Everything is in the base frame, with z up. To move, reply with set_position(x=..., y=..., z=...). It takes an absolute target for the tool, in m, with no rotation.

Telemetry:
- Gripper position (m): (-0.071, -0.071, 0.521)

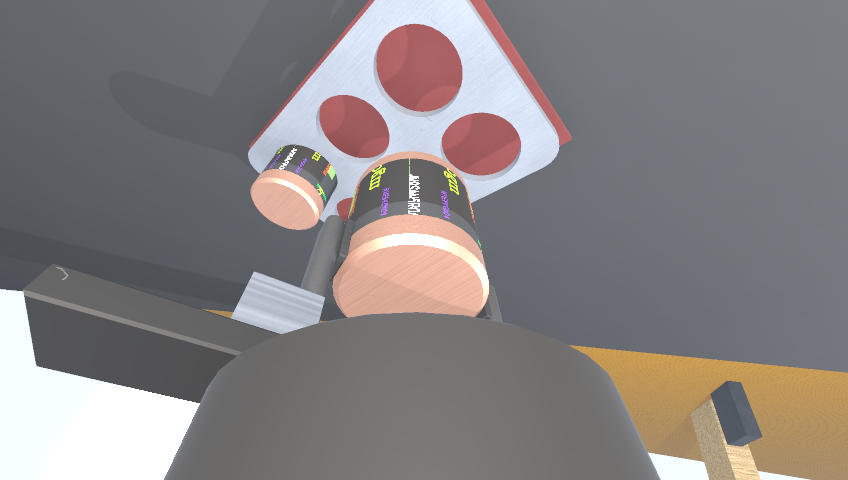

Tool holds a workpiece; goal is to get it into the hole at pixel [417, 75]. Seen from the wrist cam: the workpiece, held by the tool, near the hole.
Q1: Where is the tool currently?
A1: (-0.071, -0.071, 0.521)
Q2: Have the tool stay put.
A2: set_position(x=-0.071, y=-0.071, z=0.521)
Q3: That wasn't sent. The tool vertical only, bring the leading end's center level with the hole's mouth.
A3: set_position(x=-0.071, y=-0.071, z=0.443)
